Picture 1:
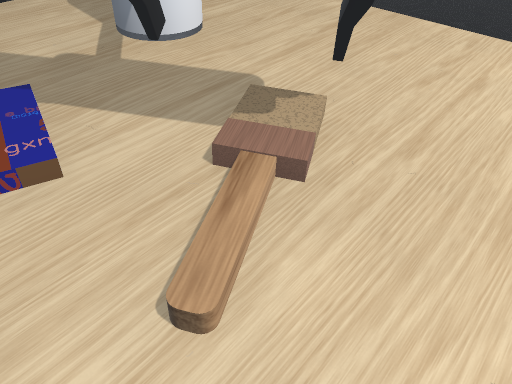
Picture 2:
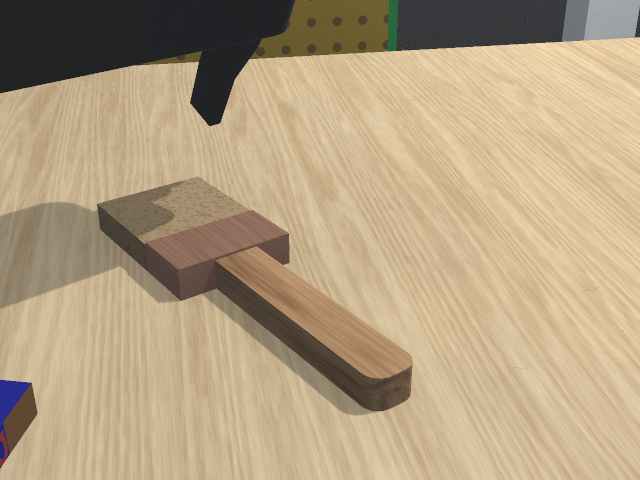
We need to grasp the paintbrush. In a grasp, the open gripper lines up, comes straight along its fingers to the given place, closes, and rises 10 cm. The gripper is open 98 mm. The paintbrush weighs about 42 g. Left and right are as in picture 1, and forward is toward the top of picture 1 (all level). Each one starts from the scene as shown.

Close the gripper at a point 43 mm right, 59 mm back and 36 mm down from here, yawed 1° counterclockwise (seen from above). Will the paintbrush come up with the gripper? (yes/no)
no

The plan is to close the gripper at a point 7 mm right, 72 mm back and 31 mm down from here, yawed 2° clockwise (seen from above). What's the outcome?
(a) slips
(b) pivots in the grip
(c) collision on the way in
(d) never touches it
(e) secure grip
e

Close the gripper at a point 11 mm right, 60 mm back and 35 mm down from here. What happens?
It's held firmly, and lifts cleanly.

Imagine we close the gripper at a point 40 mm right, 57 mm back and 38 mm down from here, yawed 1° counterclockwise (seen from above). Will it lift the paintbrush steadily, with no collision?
No

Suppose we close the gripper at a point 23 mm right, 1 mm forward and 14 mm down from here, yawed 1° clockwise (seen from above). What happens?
The fingers miss it, and close on air.

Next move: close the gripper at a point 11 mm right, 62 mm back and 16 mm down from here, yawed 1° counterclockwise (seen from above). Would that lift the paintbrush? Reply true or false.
false

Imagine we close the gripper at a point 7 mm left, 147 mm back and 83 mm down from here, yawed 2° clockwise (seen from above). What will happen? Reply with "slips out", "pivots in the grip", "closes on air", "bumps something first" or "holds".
bumps something first
